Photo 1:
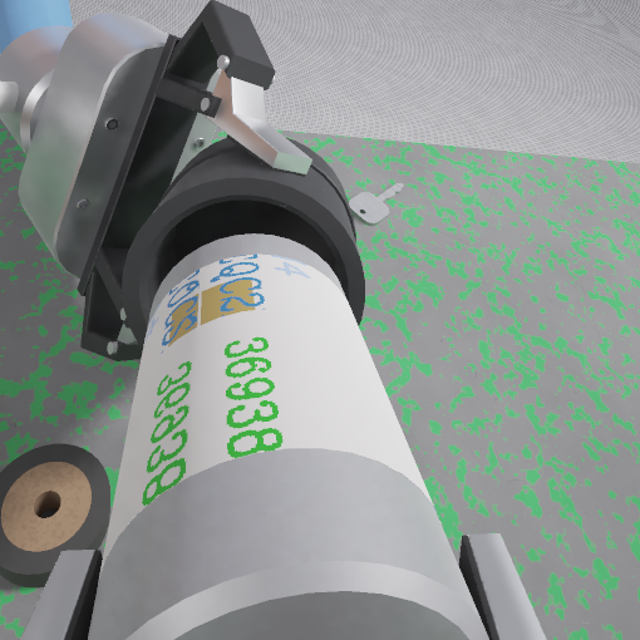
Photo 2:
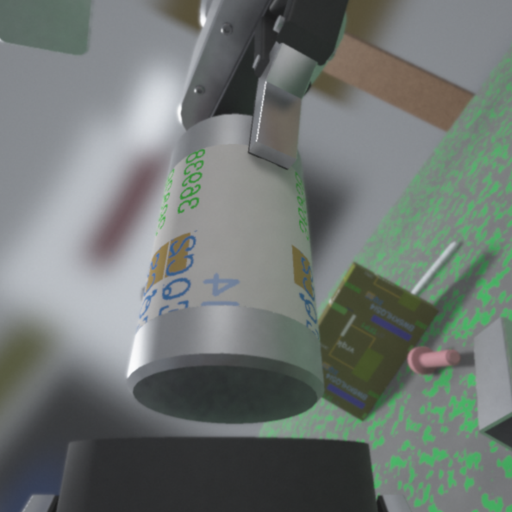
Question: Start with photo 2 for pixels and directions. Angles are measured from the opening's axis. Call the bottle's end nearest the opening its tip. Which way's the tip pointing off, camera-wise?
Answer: Toward the camera.
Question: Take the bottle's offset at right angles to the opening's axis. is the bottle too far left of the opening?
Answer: no
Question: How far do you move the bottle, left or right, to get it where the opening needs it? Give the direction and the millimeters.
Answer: 1 mm left
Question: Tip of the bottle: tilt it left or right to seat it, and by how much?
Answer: Right by 2°
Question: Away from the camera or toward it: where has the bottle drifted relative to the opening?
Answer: Away from it
